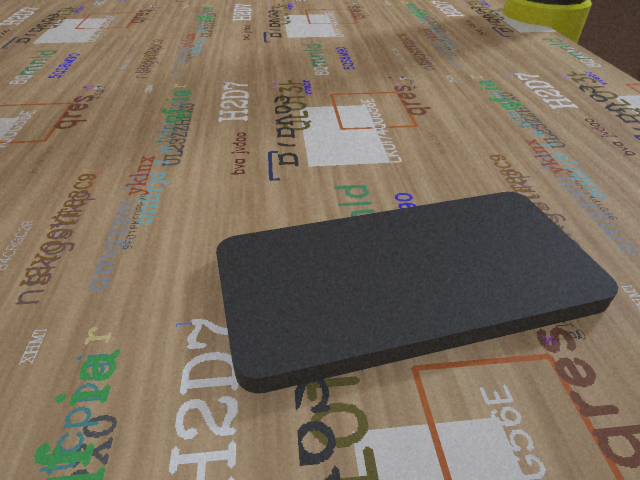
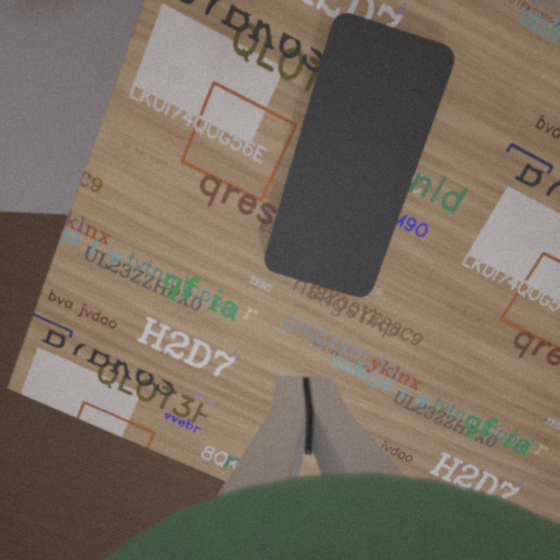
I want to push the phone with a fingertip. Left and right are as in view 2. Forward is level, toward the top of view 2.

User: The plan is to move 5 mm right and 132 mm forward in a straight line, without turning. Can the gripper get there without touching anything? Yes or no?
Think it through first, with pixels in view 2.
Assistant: Path of the gripper's tip: (304, 394) to (326, 27)
Height above the table: 95 mm to 95 mm
Nothing is in the way.
Answer: Yes
